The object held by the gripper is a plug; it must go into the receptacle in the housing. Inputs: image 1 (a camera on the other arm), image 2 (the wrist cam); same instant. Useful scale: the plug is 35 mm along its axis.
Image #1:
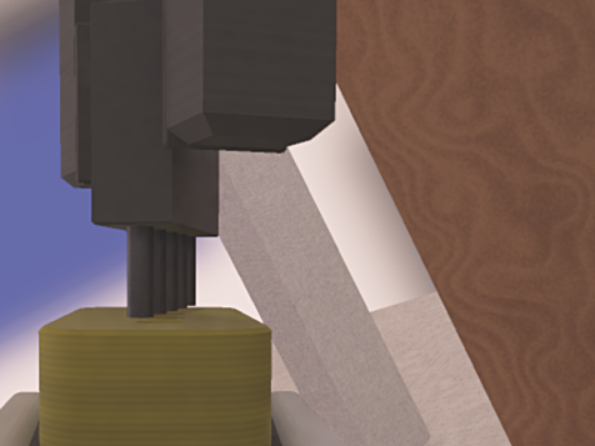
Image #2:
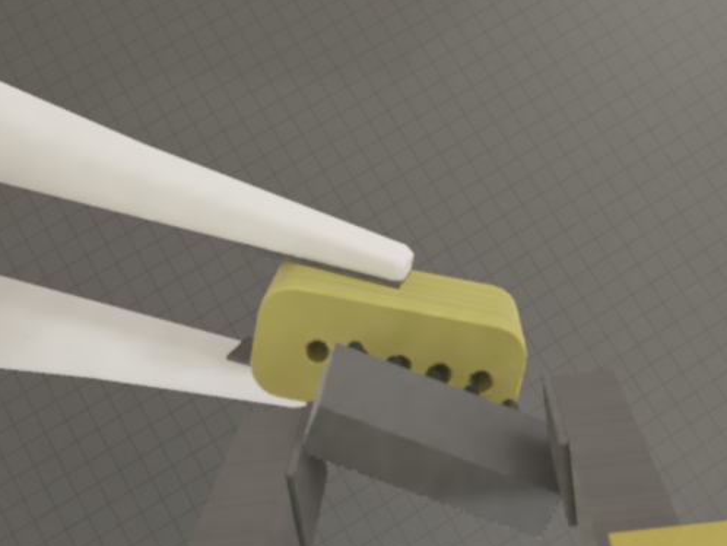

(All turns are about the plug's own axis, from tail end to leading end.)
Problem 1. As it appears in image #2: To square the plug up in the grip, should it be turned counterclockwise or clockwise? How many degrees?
Counterclockwise, 30°

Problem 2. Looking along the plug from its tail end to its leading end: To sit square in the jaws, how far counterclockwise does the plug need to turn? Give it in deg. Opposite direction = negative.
30

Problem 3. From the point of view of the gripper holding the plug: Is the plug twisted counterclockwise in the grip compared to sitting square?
No

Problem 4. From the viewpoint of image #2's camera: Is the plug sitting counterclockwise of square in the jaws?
No
